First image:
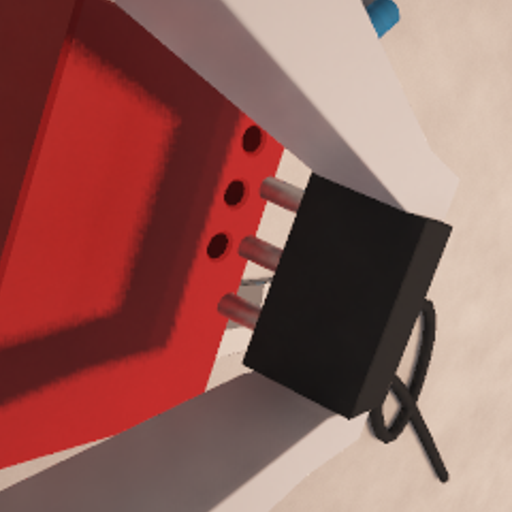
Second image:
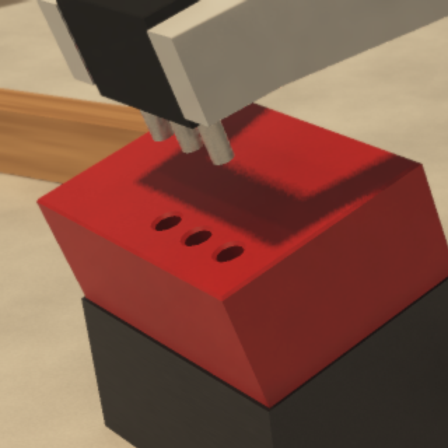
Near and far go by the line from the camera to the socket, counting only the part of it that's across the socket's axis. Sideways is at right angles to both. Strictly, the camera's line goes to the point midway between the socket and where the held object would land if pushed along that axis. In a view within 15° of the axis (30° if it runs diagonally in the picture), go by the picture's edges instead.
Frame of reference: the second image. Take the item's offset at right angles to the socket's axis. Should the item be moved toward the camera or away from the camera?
toward the camera
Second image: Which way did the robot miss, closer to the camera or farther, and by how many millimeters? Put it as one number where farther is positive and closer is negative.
+11 mm
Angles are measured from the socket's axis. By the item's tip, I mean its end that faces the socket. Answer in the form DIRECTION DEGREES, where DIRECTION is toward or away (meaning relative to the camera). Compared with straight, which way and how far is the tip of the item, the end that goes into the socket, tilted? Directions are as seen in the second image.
toward 2
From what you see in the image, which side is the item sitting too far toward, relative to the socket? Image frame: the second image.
The right
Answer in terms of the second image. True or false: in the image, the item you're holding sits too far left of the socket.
False
